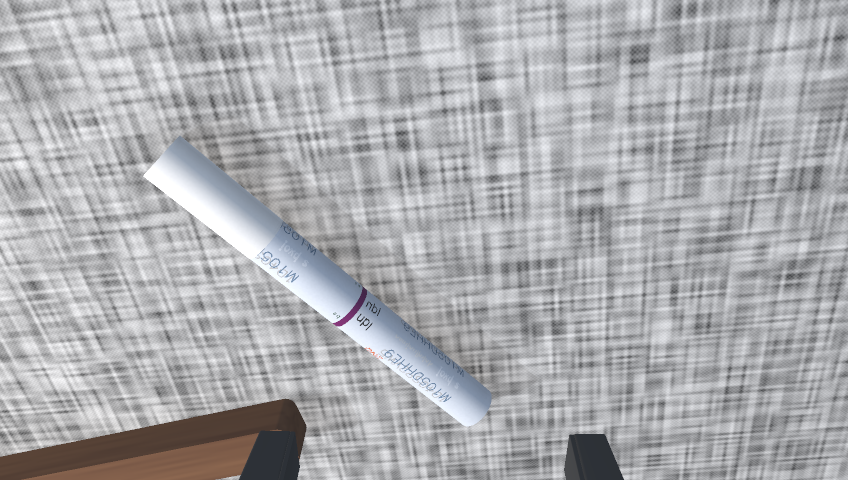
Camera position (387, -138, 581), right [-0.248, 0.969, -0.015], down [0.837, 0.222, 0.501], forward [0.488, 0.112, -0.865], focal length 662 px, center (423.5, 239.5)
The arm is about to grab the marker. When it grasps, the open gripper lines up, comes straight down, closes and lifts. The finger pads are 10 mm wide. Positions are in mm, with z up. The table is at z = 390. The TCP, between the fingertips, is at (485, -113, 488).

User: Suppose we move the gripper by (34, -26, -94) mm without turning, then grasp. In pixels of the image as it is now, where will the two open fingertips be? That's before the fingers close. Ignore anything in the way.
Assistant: (257, 290) and (412, 291)

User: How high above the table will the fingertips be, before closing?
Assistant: 5 mm

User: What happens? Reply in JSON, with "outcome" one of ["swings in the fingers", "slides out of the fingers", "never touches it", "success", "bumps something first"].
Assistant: {"outcome": "success"}

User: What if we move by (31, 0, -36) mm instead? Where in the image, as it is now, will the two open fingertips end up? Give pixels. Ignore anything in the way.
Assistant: (304, 423) and (502, 425)
